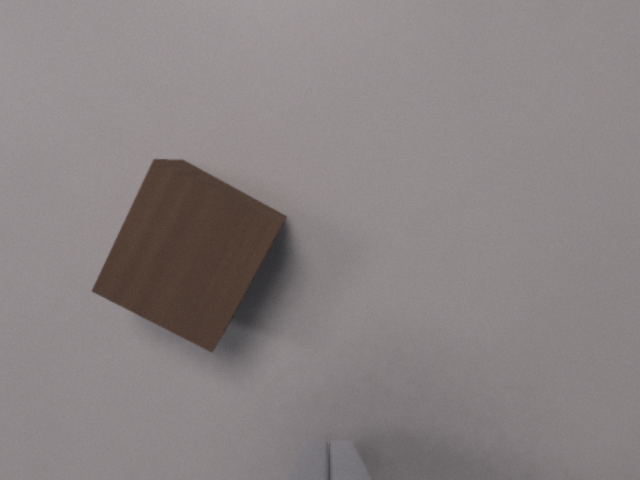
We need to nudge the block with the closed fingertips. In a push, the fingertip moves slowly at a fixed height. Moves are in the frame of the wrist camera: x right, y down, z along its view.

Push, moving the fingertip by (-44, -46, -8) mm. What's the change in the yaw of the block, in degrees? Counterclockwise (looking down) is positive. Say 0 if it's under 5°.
-45
